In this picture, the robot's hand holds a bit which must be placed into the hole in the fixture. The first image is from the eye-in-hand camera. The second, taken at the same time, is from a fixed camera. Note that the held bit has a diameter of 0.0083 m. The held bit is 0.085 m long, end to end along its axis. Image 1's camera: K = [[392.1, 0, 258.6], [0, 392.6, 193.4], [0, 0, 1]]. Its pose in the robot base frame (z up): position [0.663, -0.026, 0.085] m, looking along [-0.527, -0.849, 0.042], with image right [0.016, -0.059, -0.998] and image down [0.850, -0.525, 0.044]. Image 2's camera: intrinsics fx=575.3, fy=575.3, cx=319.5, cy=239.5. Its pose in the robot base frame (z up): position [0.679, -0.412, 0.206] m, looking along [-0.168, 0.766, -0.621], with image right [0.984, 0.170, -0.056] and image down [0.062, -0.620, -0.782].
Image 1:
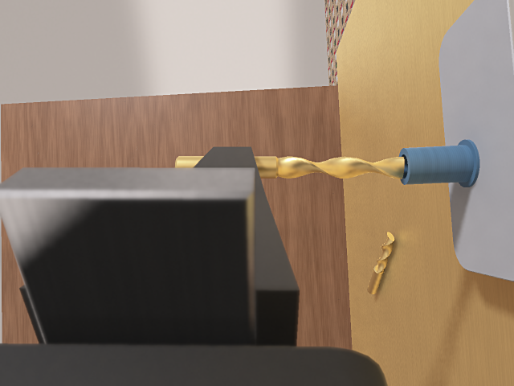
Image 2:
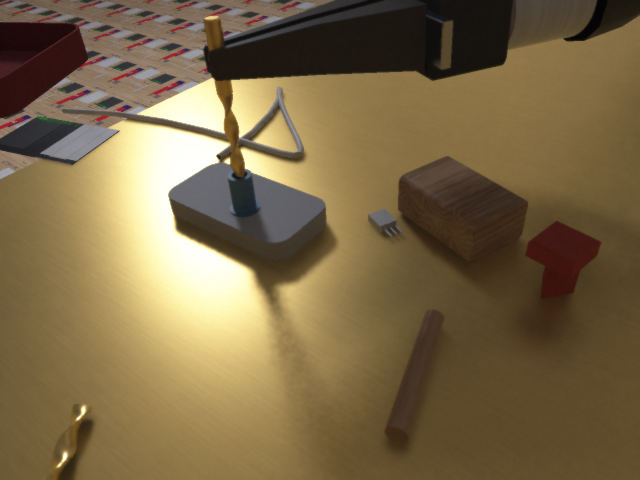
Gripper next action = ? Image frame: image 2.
Swing the bit's rear end 3° closer to the camera, pivoting on its leading end. Move the bit 0.0006 m farther from the camera. Then guide it straight in.
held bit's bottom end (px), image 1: [402, 167]
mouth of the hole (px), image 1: [403, 166]
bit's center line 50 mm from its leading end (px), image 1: [269, 167]
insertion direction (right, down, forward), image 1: [1.00, -0.04, -0.04]
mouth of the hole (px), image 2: [239, 174]
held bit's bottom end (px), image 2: [239, 174]
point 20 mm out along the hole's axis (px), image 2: [234, 143]
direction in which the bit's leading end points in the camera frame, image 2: [0.07, 0.81, 0.58]
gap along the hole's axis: 0.0004 m
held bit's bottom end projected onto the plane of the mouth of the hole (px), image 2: [239, 175]
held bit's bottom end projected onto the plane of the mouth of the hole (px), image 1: [403, 167]
